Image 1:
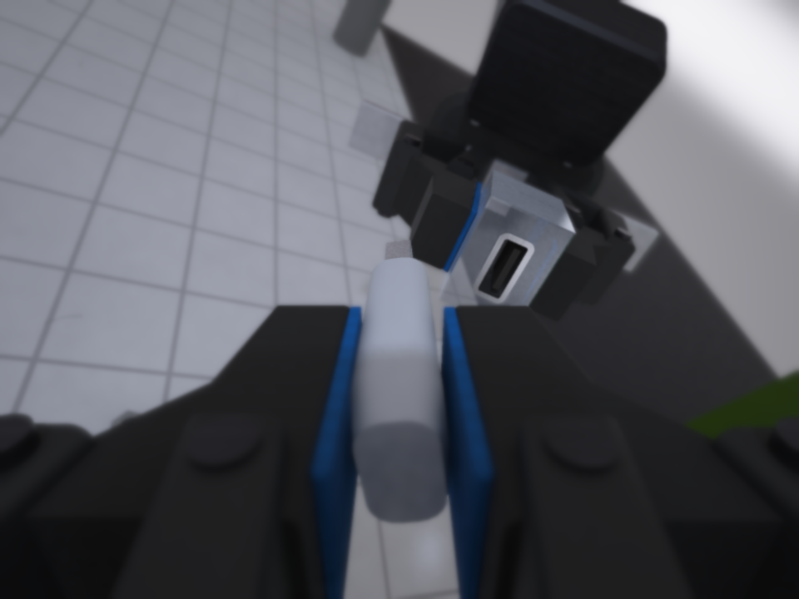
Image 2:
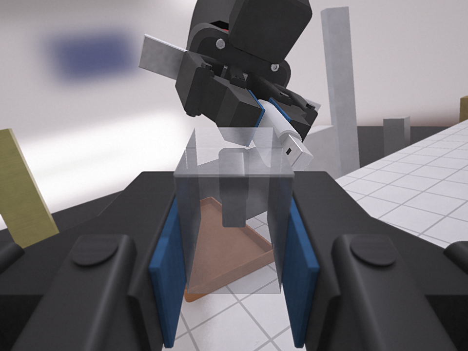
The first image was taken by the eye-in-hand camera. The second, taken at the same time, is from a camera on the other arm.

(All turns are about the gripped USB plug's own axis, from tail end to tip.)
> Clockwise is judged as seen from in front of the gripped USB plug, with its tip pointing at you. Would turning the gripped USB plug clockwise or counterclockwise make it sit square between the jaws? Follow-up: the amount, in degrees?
8° counterclockwise
